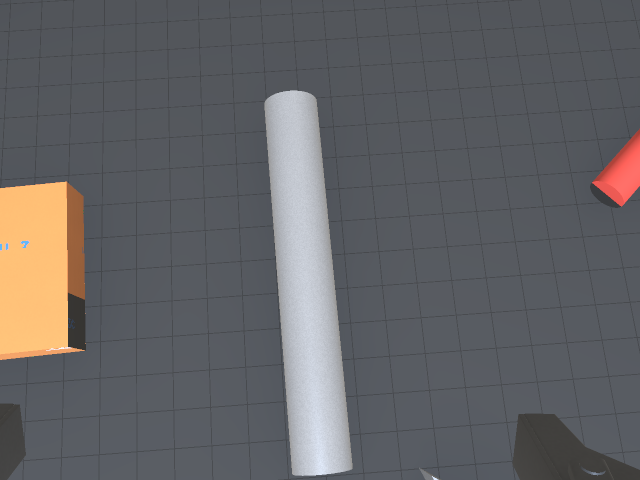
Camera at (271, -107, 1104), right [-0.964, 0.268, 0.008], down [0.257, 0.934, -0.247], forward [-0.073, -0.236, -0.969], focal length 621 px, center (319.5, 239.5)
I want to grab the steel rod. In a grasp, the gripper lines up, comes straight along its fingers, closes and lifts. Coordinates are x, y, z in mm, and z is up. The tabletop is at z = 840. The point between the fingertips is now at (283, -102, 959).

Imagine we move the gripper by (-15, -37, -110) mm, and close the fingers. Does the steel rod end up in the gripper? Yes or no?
Yes
